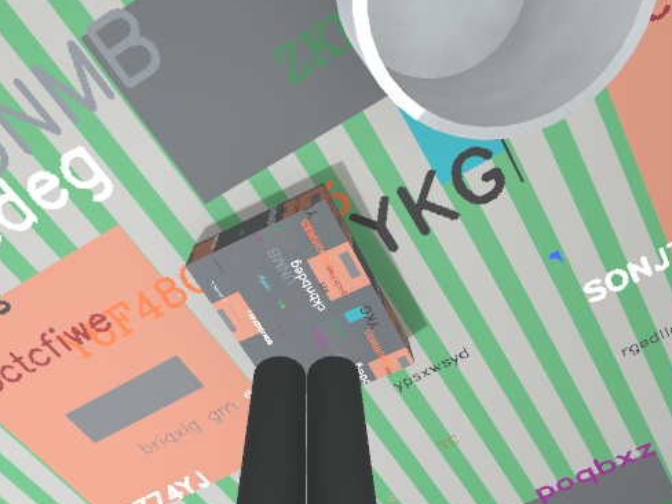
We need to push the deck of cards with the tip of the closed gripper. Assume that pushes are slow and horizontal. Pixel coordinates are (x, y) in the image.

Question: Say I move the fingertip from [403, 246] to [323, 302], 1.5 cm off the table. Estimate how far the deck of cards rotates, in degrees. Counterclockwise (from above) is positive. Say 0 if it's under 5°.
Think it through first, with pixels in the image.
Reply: In the image, it goes mostly left.
The center of mass is at [305, 305]. Projected to the push's height, it's at [305, 311].
The push's line passes through the center of mass.
Pushing left, through the center of mass, slides it with almost no turn.
Answer: 0
